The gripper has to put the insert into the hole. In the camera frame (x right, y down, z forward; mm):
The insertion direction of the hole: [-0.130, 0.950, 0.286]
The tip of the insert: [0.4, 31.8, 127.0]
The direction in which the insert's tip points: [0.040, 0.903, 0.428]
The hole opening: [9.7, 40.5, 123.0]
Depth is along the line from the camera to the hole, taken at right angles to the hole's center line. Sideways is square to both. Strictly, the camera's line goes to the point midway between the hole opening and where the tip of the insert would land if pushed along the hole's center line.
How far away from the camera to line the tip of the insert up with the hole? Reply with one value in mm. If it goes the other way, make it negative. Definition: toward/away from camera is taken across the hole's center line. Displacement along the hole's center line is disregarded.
-5
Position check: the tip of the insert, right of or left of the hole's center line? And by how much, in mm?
11 mm left
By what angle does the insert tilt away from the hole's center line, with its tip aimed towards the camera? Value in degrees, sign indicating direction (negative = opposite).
-10
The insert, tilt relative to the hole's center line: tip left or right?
Right
